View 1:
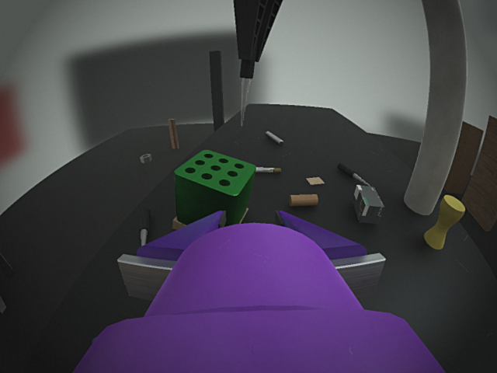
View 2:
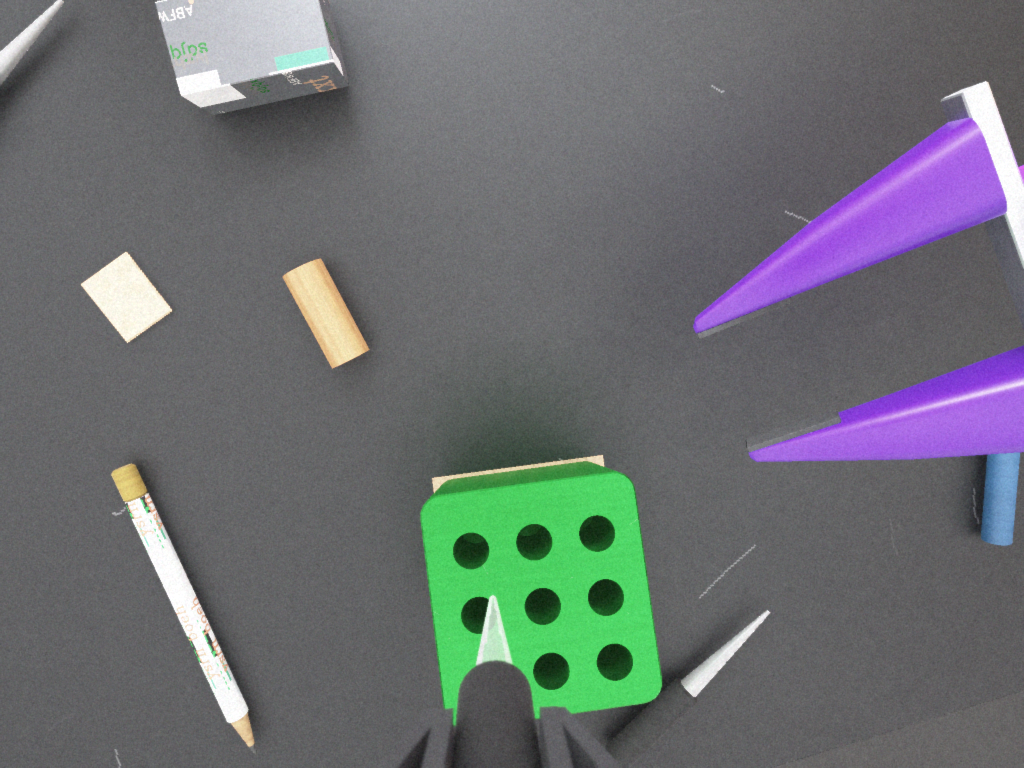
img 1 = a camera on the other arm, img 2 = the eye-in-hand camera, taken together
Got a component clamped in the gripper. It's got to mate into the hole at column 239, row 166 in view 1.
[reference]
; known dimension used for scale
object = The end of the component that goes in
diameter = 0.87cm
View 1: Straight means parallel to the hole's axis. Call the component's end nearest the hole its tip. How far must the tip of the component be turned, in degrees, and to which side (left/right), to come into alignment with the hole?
5 degrees, left
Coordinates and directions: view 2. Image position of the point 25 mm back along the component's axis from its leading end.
(493, 638)
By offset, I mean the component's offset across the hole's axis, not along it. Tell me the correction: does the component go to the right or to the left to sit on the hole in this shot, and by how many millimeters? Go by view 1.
To the right, 6 millimeters
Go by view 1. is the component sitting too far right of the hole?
no
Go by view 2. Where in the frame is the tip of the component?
(492, 599)
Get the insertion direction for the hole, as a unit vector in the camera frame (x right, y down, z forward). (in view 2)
[-0.03, 0.06, 1.00]
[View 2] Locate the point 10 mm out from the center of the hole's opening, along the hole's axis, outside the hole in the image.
(470, 556)
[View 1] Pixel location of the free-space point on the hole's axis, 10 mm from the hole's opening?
(240, 158)
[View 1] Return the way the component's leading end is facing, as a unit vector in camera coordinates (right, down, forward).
[-0.10, 0.83, 0.55]
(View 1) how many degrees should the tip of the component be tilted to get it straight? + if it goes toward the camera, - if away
-2°
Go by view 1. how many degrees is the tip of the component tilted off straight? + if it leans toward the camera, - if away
+2°
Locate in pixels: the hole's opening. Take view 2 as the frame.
(471, 550)
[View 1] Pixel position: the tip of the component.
(241, 126)
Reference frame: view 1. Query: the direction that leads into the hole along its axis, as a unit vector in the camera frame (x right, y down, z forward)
[-0.19, 0.80, 0.56]
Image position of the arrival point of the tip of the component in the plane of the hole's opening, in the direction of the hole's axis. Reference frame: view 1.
(234, 167)
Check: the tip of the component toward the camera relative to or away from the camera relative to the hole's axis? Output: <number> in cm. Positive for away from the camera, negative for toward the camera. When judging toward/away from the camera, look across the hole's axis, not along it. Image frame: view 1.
-0.5
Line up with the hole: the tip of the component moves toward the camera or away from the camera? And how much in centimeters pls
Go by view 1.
0.5 cm away
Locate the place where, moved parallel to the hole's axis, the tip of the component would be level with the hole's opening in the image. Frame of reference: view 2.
(493, 560)
